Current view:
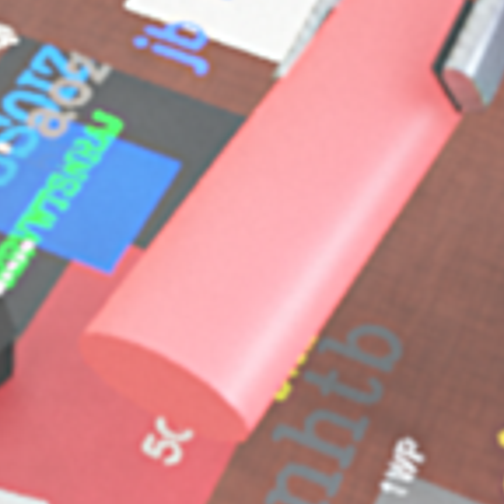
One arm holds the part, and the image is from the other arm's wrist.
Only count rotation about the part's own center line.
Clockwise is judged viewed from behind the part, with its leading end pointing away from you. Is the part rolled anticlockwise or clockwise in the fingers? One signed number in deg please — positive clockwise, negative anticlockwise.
-32

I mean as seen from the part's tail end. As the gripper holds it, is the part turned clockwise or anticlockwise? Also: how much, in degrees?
32 deg anticlockwise

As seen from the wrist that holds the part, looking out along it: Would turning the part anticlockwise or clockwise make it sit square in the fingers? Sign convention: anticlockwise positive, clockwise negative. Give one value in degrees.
-32
